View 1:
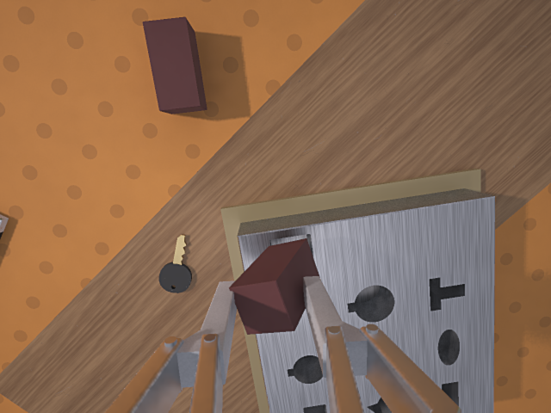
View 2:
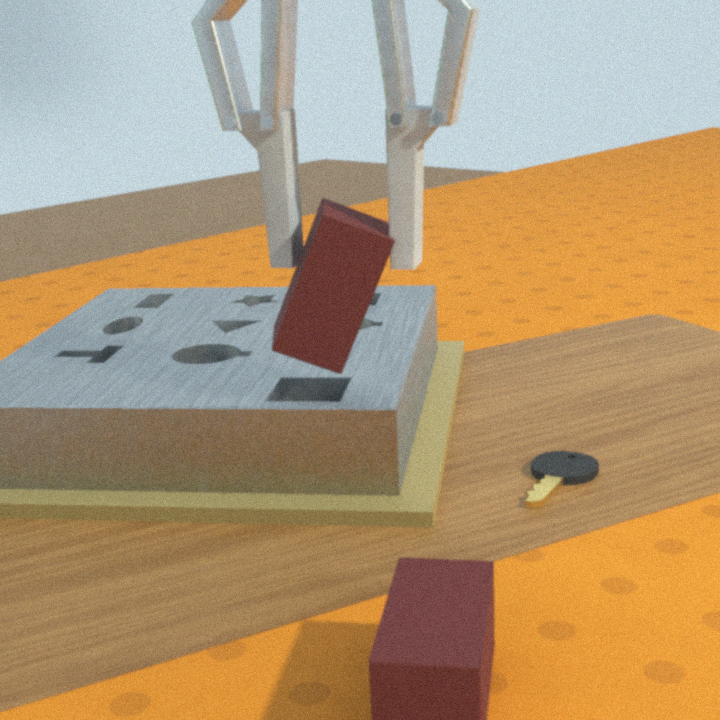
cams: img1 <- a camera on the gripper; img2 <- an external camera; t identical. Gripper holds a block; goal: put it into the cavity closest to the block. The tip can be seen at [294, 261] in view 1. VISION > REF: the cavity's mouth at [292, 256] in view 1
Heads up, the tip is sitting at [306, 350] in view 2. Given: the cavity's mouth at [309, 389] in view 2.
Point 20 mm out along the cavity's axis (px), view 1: [295, 267]
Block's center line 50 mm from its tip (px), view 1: [265, 302]
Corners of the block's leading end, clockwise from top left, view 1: [269, 246], [306, 238], [319, 276], [282, 282]
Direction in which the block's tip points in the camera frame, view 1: [0.36, -0.28, 0.89]
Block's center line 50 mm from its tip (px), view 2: [351, 234]
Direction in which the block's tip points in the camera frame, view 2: [-0.36, 0.88, 0.31]
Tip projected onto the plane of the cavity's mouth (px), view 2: [308, 391]
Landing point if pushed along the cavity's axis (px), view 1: [291, 252]
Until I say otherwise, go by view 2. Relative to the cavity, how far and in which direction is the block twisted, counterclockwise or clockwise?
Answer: It's twisted 11° counterclockwise.
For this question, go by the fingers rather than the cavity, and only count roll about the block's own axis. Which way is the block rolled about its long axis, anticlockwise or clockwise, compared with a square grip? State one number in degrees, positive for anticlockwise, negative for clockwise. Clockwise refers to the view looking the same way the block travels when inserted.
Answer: 18
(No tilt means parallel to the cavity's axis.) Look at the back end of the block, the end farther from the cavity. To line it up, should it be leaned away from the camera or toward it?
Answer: Away
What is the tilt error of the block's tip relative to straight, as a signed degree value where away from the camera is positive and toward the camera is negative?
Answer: +4°
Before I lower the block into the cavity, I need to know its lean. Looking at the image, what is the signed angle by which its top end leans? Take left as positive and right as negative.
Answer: -23°
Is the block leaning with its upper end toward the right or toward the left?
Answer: Its upper end is leaning toward the right.
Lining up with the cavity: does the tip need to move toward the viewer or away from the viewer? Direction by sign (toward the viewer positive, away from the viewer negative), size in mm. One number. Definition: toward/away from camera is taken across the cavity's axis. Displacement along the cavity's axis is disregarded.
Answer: -3
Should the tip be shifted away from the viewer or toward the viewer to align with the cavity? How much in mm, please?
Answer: Away, 3 mm
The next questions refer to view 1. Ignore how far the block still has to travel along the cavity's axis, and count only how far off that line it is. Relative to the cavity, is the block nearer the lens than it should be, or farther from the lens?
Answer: Nearer
